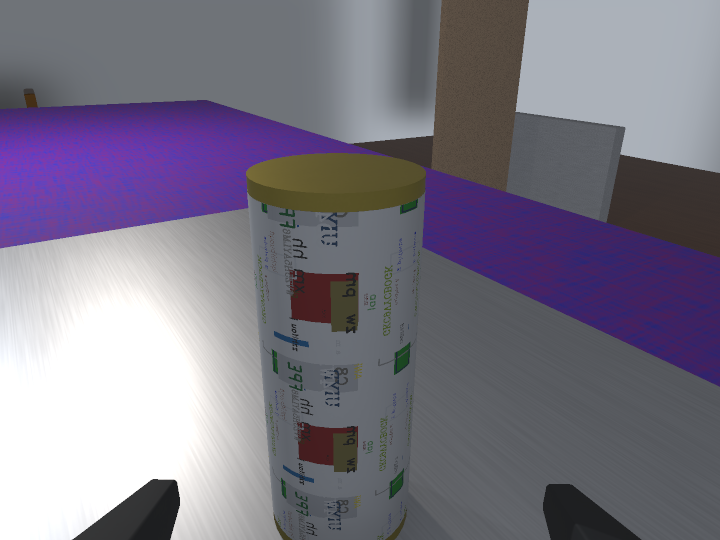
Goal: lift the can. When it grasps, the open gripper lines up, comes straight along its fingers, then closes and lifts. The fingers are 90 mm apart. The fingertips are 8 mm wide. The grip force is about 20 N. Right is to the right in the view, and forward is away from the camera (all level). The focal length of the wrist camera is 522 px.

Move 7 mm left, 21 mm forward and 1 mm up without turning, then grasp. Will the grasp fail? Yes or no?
Yes

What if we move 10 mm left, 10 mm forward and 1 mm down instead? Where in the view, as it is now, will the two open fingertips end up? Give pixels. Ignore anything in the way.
(151, 465) and (491, 469)
